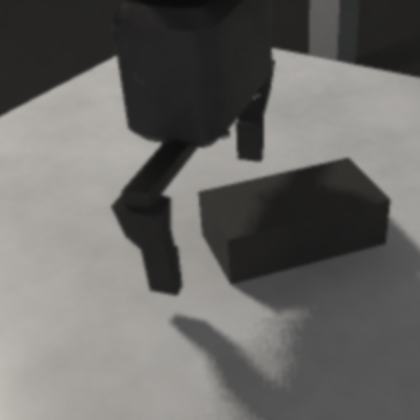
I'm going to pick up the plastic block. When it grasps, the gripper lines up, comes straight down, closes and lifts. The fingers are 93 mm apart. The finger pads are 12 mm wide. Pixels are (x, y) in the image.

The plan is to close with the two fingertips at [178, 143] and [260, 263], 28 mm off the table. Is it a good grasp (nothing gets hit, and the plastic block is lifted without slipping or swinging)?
No
